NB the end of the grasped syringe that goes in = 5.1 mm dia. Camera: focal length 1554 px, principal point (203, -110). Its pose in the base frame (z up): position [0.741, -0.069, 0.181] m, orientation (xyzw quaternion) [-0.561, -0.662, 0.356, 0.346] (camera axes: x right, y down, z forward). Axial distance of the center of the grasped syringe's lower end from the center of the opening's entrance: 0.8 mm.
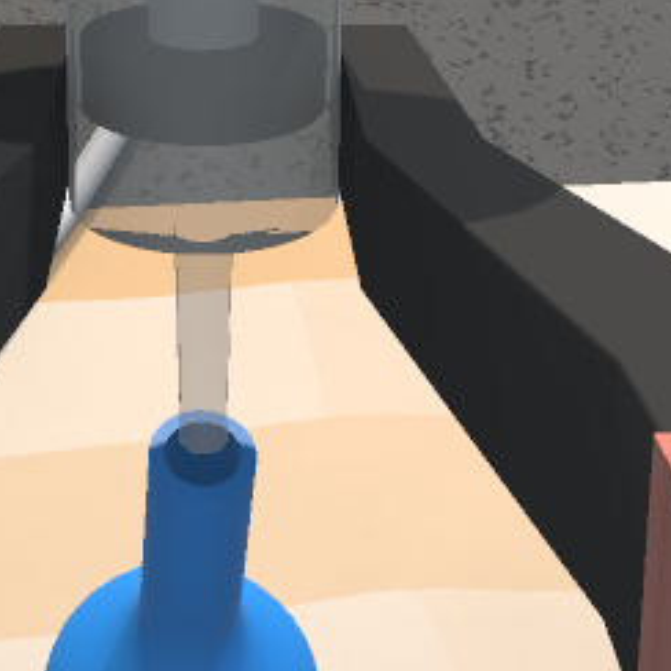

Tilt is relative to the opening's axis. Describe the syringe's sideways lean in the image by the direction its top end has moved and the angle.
Left, 4.4°
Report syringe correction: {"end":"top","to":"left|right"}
{"end":"top","to":"right"}
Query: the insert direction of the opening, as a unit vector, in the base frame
[0.00, 0.00, -1.00]
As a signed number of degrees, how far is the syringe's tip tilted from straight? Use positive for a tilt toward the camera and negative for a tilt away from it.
+18.3°
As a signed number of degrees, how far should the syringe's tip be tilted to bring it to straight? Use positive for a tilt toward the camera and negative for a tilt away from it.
-18.3°
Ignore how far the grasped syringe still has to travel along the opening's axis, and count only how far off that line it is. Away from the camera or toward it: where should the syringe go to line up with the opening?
Toward it
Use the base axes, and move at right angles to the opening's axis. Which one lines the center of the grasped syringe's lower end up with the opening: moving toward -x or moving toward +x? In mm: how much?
+x, 0.7 mm
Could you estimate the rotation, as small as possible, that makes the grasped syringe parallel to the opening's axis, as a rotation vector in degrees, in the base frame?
[-6, 18, 0]
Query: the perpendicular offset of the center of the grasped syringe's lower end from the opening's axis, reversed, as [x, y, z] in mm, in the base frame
[0.7, 0.1, 0.0]
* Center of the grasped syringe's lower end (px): (203, 441)
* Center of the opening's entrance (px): (202, 453)
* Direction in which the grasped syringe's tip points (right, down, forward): [0.00, 0.98, 0.21]
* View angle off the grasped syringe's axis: 58.5°
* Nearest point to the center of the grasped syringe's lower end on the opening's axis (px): (203, 447)
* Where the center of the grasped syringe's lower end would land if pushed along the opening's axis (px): (203, 447)
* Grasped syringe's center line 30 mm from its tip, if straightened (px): (225, 184)
